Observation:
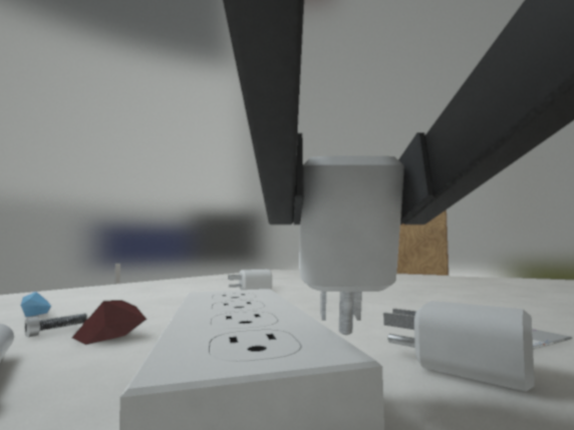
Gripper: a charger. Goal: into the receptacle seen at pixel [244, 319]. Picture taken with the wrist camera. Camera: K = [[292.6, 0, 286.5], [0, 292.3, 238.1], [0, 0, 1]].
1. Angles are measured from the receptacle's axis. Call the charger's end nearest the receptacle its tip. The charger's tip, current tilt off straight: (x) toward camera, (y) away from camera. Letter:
y

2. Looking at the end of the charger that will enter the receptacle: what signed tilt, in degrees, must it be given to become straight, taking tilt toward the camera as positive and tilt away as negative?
13°

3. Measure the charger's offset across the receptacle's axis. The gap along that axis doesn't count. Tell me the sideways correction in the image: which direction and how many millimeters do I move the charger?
Left, 38.4 mm

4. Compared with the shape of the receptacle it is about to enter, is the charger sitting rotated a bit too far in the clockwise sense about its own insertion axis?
Yes

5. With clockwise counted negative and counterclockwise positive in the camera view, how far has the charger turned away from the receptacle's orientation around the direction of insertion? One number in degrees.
-14°

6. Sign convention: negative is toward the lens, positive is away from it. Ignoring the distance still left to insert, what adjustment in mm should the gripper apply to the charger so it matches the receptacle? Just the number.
23.2
